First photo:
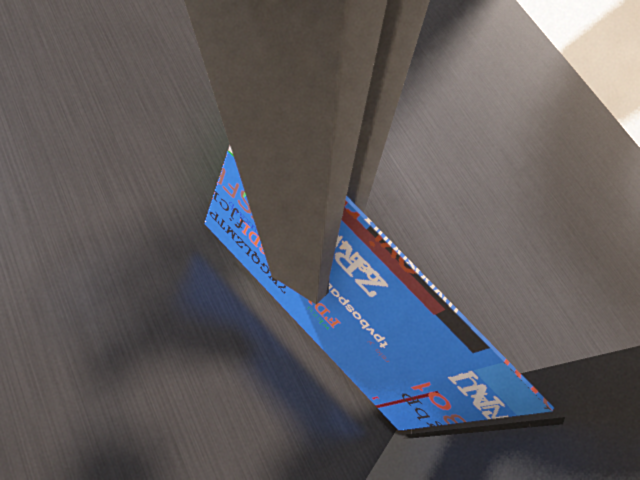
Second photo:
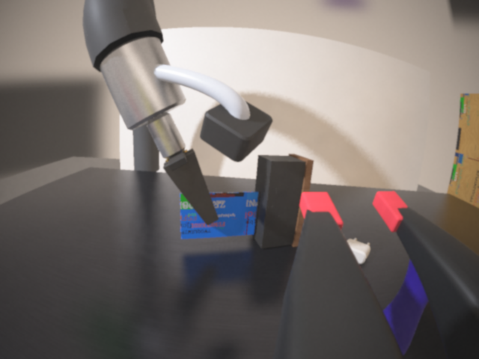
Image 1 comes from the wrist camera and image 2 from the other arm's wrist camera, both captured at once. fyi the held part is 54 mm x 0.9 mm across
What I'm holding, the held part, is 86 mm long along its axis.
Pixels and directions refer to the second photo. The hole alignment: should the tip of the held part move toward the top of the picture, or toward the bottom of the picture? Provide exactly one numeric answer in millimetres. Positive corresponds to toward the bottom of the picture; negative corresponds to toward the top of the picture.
0.1

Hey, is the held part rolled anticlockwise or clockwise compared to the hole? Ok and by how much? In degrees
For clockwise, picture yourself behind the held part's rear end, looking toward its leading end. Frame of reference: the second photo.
0 degrees
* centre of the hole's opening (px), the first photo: [466, 430]
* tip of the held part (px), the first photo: [459, 421]
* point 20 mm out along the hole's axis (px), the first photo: [407, 369]
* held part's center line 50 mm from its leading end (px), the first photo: [318, 273]
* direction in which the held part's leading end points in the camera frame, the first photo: [0.69, 0.72, -0.07]
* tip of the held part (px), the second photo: [255, 213]
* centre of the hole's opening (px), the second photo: [257, 213]
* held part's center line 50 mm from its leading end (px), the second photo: [213, 216]
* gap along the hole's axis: 2.3 mm
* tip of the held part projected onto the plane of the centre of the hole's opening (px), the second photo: [257, 213]
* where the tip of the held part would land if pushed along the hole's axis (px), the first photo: [466, 429]

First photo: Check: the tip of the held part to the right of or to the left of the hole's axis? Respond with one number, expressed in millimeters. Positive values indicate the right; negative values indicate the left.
0.3
